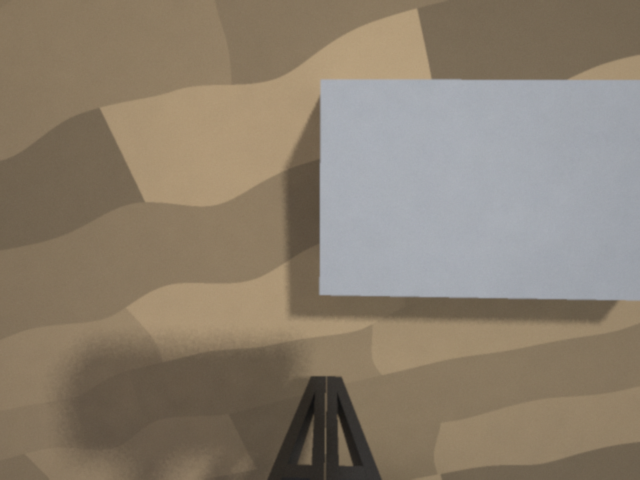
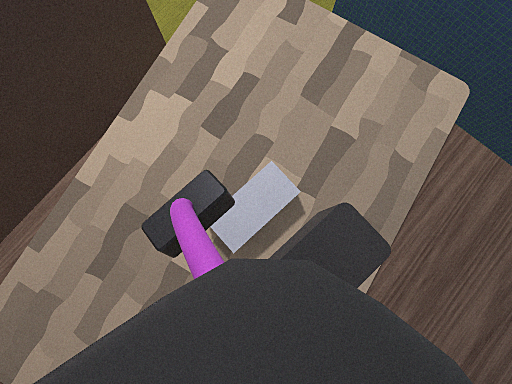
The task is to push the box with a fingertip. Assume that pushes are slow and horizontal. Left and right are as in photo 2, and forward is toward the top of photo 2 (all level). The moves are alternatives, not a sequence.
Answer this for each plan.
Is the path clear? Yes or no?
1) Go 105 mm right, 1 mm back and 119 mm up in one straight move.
Yes
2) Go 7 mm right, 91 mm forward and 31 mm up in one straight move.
Yes
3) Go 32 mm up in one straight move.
Yes
